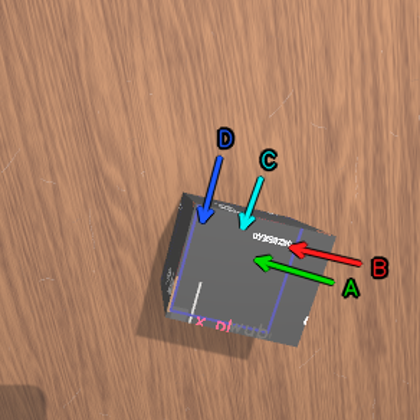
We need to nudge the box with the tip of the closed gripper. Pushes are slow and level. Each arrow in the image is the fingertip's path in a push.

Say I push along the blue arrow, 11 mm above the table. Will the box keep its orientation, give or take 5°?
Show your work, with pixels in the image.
The push goes from (219, 157) to (202, 220).
In the image, it goes mostly down.
The center of mass is at (234, 262). Projected to the push's height, it's at (226, 253).
The push's line passes left of the center of mass.
Pushing down, left of the center of mass, turns it counterclockwise.
Answer: No.
